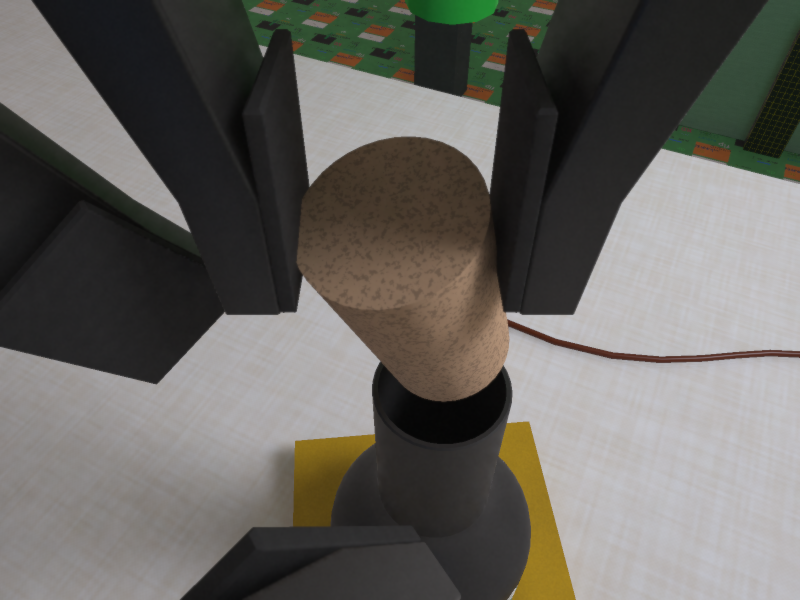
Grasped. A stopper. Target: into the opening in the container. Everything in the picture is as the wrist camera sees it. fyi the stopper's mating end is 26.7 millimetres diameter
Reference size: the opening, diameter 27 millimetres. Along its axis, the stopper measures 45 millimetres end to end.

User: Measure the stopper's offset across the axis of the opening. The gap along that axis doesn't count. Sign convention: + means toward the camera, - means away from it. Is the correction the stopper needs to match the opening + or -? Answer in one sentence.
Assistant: The correction is +.
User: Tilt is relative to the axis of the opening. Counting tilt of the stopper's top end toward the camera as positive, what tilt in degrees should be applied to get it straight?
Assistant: -16.0°
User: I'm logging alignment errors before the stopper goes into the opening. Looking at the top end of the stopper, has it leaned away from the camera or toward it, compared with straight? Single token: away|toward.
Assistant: toward
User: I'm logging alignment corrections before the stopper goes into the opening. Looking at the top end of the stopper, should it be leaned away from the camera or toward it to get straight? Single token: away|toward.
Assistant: away
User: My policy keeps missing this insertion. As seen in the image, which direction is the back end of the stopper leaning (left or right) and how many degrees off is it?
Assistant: Left, 12.3 degrees
